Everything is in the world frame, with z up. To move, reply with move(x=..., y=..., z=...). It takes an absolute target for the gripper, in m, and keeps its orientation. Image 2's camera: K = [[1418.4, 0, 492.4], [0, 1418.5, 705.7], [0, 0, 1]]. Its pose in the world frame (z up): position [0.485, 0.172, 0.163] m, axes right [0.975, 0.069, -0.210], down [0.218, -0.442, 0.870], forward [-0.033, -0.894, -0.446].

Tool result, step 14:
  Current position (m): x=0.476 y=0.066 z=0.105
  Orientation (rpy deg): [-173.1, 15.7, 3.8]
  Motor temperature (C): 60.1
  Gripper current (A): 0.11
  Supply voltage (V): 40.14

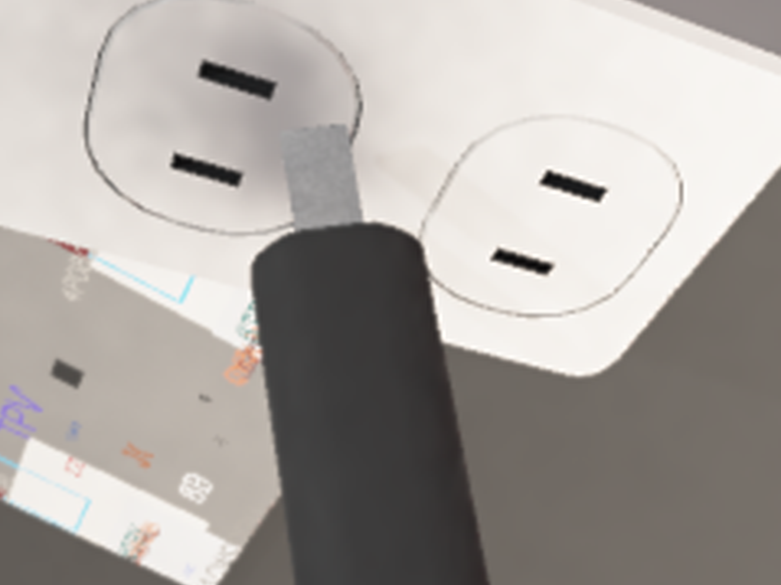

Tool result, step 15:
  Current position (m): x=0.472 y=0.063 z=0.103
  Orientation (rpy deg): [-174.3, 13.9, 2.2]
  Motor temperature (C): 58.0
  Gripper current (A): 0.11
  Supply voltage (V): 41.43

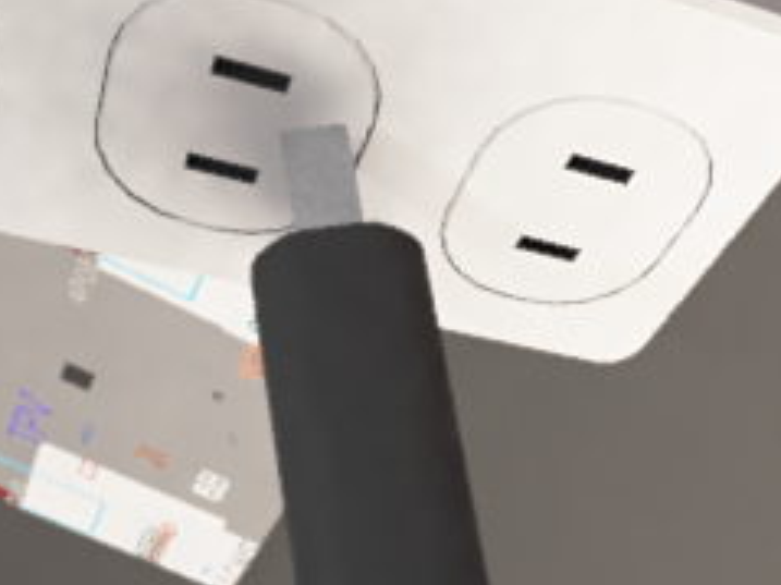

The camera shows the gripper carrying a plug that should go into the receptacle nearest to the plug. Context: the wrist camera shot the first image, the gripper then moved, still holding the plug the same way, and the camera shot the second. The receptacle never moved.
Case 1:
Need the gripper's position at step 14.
x=0.476 y=0.066 z=0.105
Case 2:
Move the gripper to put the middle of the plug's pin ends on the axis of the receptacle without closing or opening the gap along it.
move(x=0.465, y=0.067, z=0.105)
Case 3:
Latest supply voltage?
41.43 V
